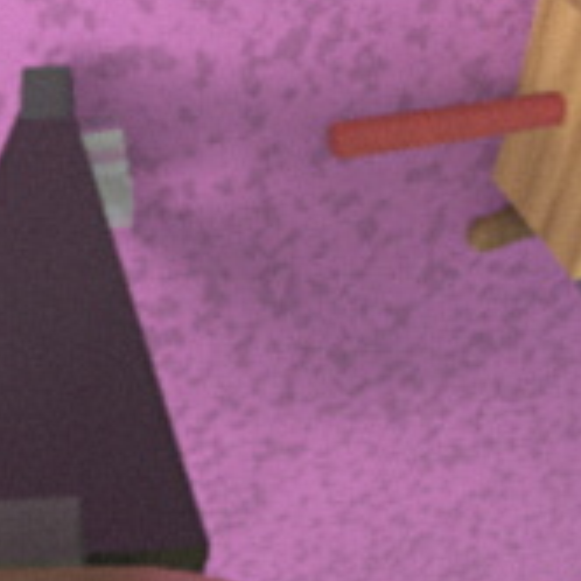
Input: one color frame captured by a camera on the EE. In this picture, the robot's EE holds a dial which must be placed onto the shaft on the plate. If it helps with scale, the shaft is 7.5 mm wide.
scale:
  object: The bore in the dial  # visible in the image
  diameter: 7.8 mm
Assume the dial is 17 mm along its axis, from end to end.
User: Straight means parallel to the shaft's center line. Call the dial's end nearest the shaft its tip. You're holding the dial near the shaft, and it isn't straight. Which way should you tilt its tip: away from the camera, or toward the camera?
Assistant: away
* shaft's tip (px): (332, 141)
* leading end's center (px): (124, 168)
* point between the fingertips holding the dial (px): (56, 154)
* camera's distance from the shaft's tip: 18.0 cm
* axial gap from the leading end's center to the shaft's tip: 41 mm
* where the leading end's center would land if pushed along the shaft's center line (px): (332, 141)
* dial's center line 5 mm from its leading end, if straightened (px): (97, 171)
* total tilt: 6°
